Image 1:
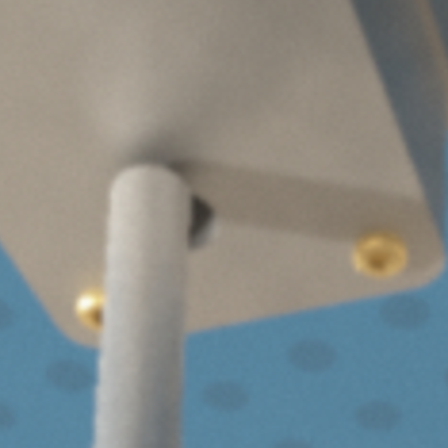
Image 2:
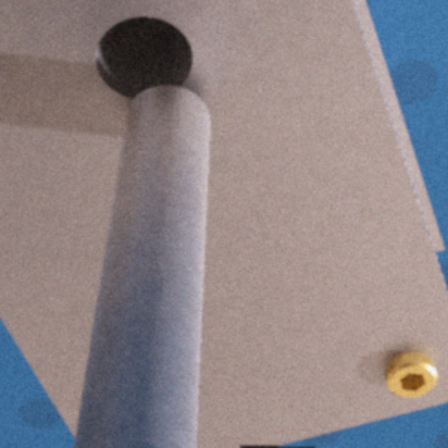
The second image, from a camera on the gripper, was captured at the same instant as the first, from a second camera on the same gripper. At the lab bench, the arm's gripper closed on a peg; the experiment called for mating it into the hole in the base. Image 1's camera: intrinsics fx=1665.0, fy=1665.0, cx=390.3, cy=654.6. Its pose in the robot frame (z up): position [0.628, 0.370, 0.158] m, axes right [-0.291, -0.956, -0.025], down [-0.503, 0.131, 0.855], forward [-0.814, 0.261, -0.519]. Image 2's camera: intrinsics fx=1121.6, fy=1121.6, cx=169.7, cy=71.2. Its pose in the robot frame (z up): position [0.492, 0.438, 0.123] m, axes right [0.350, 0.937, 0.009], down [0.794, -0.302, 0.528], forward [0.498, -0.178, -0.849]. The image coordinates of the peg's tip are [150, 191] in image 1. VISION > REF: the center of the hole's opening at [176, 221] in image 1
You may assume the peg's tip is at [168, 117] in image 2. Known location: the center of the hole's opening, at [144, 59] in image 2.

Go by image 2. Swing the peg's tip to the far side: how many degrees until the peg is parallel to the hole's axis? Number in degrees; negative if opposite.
0

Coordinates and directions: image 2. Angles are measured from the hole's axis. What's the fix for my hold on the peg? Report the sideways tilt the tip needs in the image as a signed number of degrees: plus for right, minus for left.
-4°

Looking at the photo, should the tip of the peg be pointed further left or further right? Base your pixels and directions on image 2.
It should be pointed further left.

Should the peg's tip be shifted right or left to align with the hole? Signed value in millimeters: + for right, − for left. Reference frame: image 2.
-2

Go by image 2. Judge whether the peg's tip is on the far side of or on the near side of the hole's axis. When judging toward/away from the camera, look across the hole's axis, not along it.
Far side

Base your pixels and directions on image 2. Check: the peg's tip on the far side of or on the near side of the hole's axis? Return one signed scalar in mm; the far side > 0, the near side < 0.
5

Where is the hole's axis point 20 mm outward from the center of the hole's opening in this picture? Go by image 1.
[154, 396]

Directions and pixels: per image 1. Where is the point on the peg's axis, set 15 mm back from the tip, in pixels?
[144, 323]

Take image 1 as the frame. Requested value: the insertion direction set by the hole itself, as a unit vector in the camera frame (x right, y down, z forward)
[0.02, -0.85, 0.52]

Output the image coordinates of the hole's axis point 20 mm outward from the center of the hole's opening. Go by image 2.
[140, 227]

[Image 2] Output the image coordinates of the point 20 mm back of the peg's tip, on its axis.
[150, 296]

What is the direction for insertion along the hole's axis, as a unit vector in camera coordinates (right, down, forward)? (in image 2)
[-0.01, -0.53, 0.85]

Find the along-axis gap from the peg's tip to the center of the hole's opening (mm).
1

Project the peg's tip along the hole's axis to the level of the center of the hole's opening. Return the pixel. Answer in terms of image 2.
[168, 108]

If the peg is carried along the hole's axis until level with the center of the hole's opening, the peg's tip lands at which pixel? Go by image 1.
[152, 180]

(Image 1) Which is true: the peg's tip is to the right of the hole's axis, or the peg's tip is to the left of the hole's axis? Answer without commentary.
Left

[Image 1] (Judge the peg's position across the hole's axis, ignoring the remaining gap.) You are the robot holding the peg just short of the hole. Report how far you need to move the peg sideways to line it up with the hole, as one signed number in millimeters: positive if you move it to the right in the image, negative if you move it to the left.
+2 mm
